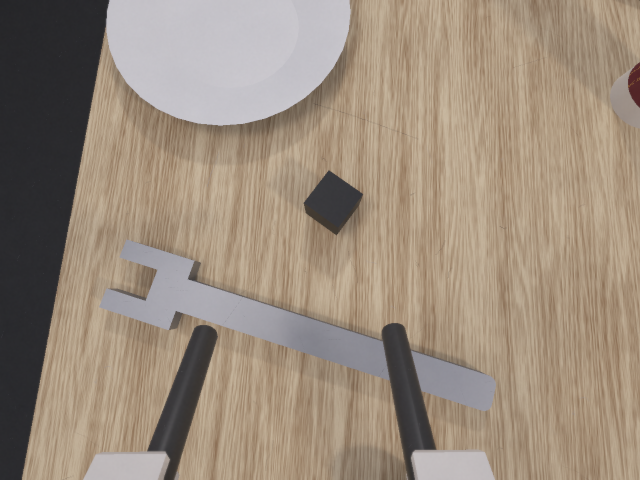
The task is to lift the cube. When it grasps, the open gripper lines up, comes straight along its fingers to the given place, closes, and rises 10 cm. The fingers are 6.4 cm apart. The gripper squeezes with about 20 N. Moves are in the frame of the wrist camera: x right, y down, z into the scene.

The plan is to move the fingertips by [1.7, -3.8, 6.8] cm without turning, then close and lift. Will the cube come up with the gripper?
No.

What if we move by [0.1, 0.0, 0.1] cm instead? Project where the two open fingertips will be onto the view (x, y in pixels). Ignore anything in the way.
[222, 331] and [384, 330]

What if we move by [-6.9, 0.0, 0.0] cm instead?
[42, 332] and [205, 331]
